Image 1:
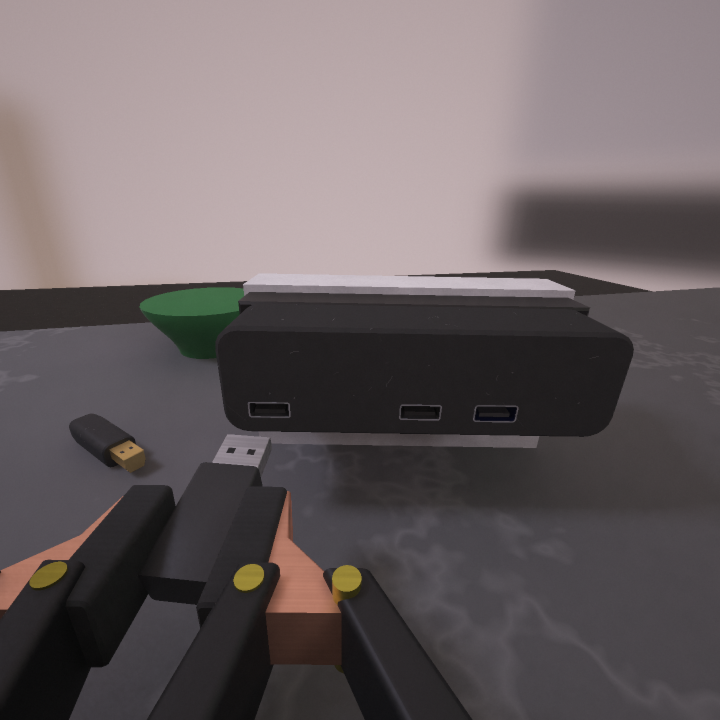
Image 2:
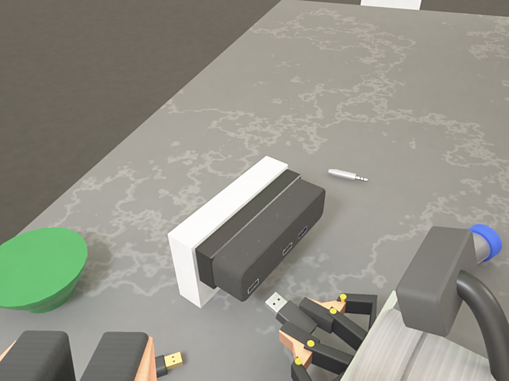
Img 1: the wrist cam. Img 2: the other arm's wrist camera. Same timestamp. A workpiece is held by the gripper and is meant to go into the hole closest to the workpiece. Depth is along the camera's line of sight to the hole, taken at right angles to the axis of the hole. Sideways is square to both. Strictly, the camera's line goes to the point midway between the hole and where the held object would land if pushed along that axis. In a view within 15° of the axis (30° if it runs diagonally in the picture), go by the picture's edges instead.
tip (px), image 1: [250, 441]
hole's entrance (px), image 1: [269, 409]
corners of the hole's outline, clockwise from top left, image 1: [249, 403], [288, 403], [289, 416], [250, 416]
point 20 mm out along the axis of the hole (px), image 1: [251, 449]
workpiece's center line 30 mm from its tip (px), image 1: [200, 548]
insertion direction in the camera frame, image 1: [0.00, -0.39, 0.92]
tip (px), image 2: [270, 298]
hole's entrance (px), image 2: [253, 286]
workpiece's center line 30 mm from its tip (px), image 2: [301, 325]
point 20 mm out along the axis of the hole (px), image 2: [274, 299]
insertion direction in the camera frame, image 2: [-0.80, -0.37, 0.47]
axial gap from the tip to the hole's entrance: 16.6 mm
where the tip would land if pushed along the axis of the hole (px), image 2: [252, 287]
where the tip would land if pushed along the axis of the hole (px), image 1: [264, 409]

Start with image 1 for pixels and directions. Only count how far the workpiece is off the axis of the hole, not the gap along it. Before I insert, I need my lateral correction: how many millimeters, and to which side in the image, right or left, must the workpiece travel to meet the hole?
1.3 mm, right

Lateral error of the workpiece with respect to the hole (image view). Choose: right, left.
Left

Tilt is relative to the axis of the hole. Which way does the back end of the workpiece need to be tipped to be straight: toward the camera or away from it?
The back end needs to be tipped toward the camera.

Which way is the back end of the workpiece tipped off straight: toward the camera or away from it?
The back end is tipped away from the camera.

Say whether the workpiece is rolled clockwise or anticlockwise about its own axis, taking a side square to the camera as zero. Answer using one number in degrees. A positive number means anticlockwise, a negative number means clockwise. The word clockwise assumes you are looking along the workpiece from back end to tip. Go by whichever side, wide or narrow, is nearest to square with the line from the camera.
26

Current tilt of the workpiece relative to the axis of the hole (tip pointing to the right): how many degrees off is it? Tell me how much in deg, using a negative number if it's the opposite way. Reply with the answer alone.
0

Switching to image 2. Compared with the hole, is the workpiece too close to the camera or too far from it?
Too close

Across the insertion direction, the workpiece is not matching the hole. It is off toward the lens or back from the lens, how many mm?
Toward the lens, 0.8 mm.

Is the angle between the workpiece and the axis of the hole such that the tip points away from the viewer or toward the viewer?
toward
